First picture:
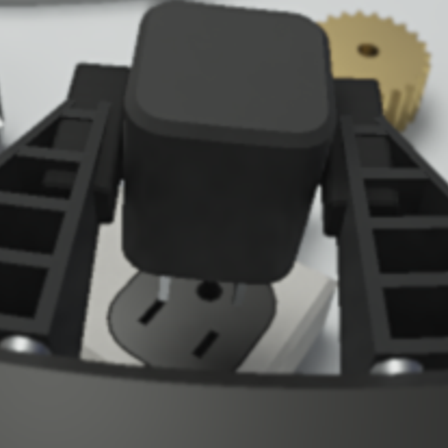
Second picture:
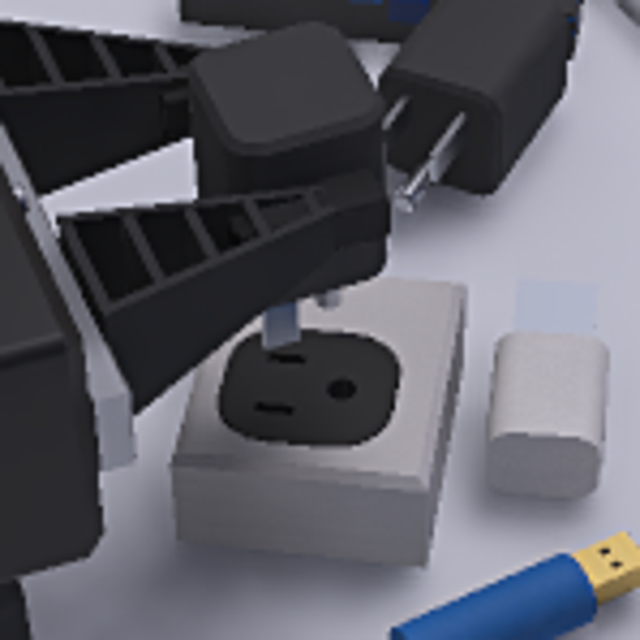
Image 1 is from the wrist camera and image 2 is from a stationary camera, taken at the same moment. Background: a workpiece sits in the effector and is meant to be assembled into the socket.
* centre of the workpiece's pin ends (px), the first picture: (202, 266)
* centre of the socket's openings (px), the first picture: (193, 310)
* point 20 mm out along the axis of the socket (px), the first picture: (197, 256)
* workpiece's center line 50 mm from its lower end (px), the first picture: (233, 68)
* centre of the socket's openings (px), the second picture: (309, 386)
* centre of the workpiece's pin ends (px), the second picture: (296, 310)
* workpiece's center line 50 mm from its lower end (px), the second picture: (284, 87)
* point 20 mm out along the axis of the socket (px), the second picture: (305, 303)
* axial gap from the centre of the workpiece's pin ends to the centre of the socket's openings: 19.9 mm
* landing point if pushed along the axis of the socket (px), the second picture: (300, 393)
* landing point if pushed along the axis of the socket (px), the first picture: (198, 319)
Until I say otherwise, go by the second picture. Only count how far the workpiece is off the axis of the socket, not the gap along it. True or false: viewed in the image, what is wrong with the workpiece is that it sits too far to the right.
False
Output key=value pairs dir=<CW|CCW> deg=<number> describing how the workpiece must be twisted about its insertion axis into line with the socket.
dir=CW deg=30
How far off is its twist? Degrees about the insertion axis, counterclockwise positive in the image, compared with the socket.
+30
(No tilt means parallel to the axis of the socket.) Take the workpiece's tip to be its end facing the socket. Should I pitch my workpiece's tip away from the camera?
No.
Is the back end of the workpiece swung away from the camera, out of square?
No
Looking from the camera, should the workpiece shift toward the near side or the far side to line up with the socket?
Far side
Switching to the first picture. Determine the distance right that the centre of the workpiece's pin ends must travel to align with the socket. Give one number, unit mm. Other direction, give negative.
-1.1
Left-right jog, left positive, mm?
1.1 mm
